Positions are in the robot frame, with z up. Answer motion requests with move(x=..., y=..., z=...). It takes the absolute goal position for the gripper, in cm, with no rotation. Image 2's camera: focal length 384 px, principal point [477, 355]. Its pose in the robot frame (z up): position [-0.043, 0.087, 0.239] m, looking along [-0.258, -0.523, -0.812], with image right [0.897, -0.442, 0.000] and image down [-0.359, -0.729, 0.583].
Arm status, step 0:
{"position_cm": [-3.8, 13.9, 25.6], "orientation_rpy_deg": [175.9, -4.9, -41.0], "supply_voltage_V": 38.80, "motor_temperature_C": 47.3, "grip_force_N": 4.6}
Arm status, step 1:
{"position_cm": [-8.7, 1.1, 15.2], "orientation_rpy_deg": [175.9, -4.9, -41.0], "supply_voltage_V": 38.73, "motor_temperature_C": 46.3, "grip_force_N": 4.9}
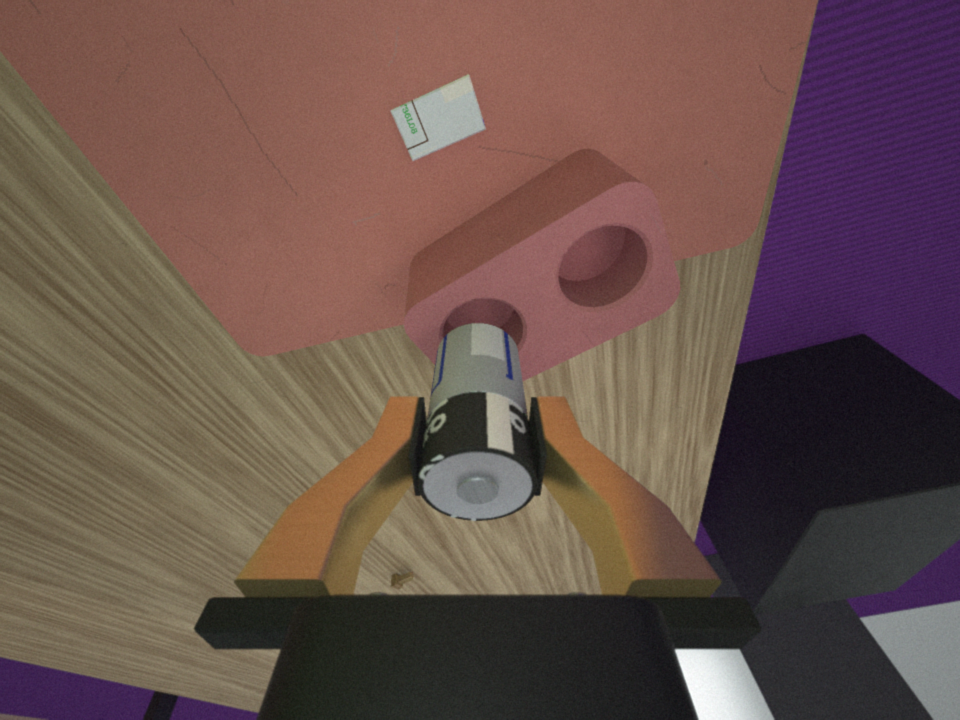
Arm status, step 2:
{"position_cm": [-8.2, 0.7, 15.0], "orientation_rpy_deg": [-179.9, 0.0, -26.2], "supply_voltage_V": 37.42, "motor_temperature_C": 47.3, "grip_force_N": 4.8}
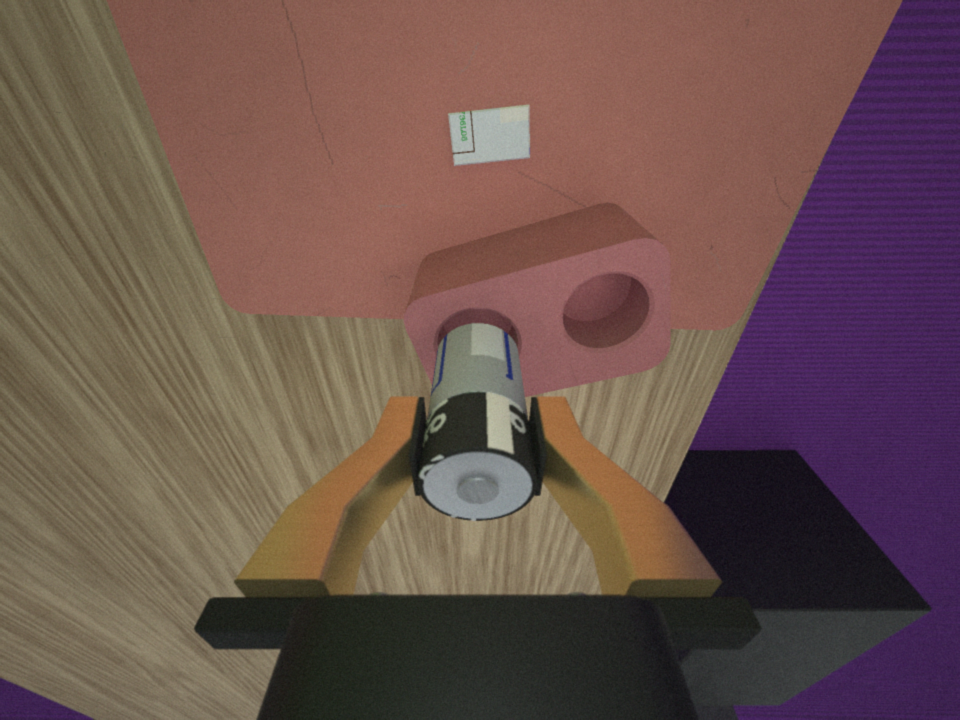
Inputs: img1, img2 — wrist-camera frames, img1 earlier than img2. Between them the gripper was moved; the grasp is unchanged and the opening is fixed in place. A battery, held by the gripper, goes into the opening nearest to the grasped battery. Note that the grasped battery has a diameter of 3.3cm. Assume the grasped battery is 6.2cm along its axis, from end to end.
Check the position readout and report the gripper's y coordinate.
0.7
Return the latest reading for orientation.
[-179.9, 0.0, -26.2]
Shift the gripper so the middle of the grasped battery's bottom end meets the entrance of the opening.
move(x=-8.2, y=0.7, z=14.2)
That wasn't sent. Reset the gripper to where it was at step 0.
move(x=-3.8, y=13.9, z=25.6)
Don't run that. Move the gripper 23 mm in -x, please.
move(x=-10.5, y=0.7, z=15.0)
